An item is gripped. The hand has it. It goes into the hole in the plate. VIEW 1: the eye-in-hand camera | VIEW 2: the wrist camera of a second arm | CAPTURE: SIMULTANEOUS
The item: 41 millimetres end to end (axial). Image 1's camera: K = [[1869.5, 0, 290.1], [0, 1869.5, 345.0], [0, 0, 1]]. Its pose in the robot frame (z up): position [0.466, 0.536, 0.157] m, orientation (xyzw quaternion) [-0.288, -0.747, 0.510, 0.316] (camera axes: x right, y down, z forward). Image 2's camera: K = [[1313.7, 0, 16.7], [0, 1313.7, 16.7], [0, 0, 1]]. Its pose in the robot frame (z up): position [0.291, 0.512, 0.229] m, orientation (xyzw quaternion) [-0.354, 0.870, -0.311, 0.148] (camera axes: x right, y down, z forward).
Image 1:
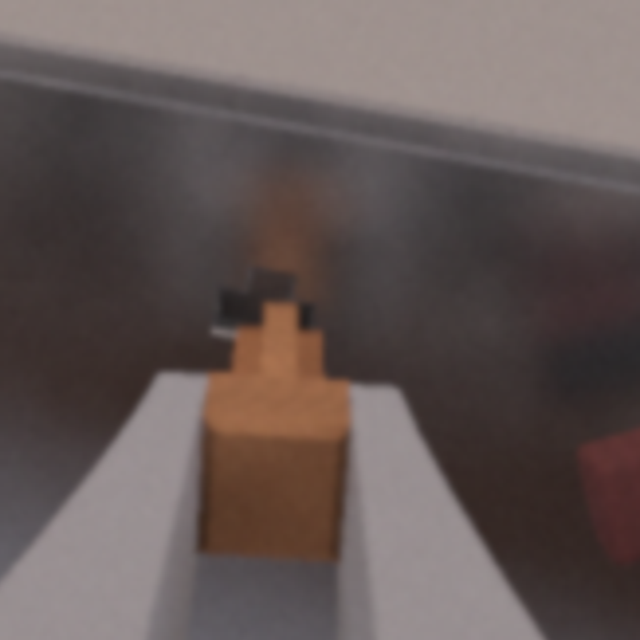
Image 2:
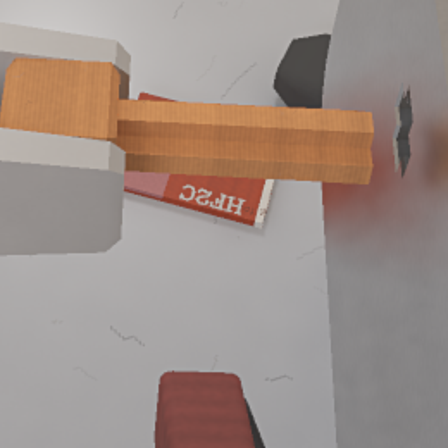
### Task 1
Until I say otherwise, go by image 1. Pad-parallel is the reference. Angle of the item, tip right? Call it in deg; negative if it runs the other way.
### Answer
0
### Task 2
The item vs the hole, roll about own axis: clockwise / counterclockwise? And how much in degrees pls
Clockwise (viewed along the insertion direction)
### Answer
7° counterclockwise
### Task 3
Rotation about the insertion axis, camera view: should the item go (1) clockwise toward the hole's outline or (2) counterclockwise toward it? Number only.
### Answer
1
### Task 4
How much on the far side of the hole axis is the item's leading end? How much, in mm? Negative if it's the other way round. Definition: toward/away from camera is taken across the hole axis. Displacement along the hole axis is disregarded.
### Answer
+1.5
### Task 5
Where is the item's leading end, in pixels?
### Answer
(278, 344)
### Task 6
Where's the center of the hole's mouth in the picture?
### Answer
(264, 318)
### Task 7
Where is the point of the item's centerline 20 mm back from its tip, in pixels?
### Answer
(275, 408)
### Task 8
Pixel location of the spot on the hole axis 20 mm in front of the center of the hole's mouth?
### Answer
(258, 377)
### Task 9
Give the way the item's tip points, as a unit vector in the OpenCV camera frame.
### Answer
[0.01, -0.28, 0.96]
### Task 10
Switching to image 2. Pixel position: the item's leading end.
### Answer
(367, 147)
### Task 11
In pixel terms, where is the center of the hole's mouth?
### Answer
(402, 129)
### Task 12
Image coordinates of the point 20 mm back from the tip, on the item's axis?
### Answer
(188, 137)
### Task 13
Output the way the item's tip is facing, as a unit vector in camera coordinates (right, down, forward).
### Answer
[1.00, 0.05, -0.09]
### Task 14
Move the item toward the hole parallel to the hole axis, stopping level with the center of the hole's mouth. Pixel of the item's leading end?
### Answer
(401, 149)
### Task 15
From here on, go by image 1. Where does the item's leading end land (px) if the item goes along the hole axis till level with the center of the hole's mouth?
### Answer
(279, 333)
